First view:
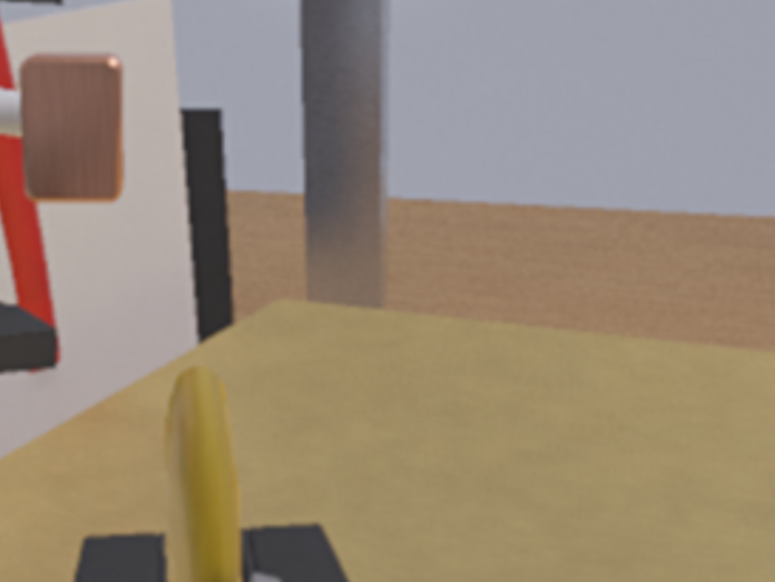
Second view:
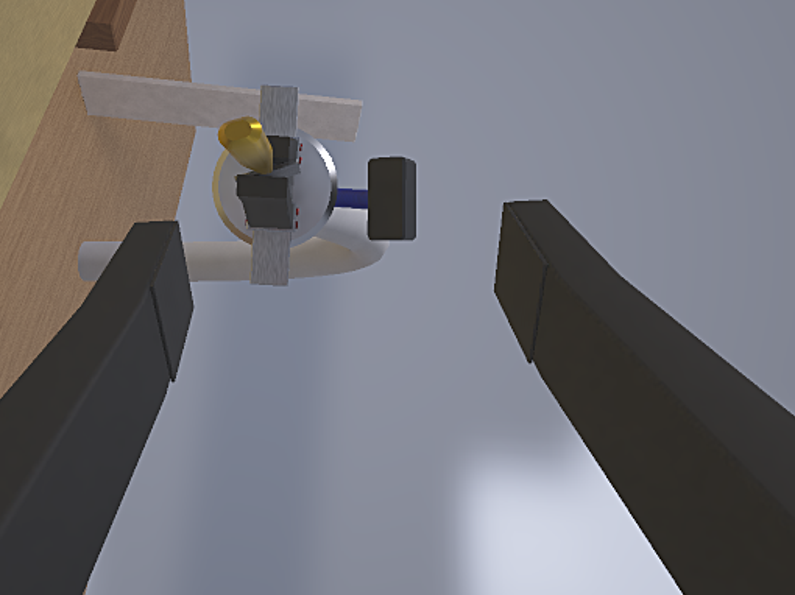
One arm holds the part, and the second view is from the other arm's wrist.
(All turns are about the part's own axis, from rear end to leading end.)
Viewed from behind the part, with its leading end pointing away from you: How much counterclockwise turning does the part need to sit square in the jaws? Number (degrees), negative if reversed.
+19.6
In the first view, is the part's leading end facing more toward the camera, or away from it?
away
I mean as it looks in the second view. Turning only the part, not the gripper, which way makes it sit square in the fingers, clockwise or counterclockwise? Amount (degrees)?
clockwise, 19.6°
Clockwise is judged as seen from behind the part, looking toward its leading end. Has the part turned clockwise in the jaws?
yes
